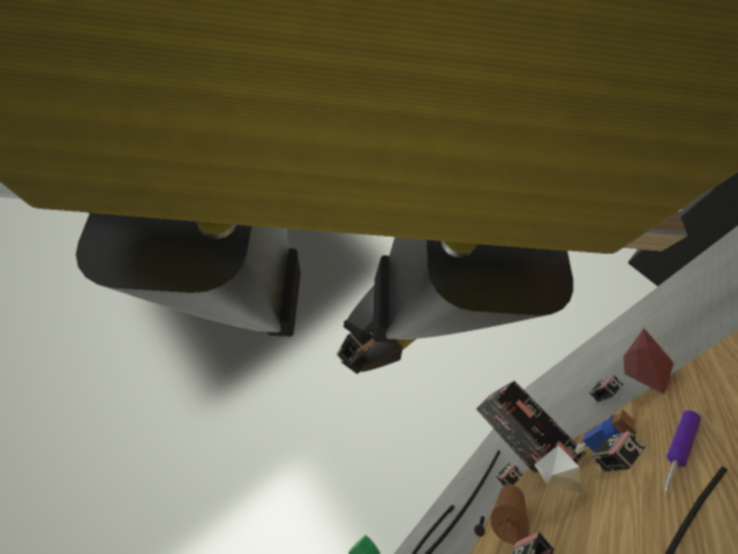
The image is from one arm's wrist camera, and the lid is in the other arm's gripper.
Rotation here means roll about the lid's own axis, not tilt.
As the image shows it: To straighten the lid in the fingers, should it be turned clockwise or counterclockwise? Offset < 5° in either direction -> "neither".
counterclockwise

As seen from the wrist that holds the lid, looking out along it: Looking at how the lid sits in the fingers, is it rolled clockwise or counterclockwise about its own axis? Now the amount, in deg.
counterclockwise, 21°

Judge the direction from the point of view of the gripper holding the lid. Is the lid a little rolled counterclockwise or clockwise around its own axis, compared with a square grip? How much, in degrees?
counterclockwise, 21°
